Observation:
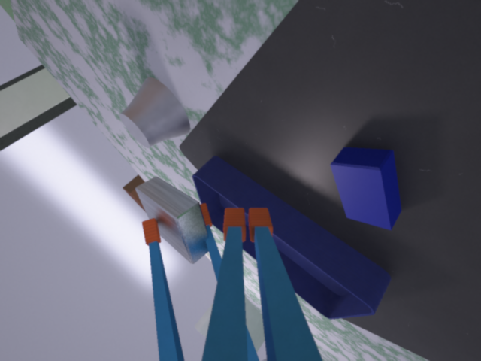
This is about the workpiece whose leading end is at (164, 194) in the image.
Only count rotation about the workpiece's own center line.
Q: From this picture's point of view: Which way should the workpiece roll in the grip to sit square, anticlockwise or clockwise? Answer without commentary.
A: clockwise

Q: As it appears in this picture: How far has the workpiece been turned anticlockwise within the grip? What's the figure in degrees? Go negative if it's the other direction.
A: 28
